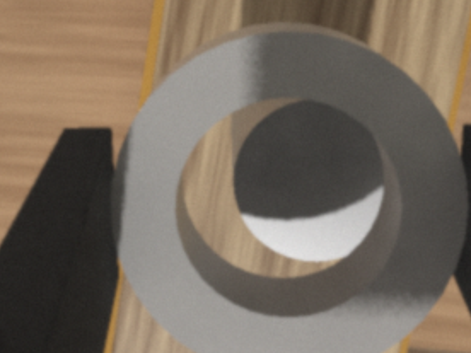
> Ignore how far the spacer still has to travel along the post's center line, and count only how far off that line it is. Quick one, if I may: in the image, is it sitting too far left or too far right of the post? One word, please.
left
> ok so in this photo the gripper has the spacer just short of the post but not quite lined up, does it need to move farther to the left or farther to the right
farther to the right
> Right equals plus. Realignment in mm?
6 mm
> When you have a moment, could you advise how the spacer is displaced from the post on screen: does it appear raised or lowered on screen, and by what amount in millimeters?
Raised, 4 mm
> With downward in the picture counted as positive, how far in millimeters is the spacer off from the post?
-4 mm
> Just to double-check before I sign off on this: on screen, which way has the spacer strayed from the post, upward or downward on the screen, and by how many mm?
Upward, 4 mm
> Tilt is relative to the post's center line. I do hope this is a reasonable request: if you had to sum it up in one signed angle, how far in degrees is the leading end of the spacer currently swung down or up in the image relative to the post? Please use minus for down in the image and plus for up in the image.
-2.3°
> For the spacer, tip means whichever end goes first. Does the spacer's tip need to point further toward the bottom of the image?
No
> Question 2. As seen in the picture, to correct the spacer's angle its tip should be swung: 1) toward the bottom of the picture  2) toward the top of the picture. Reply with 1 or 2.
2
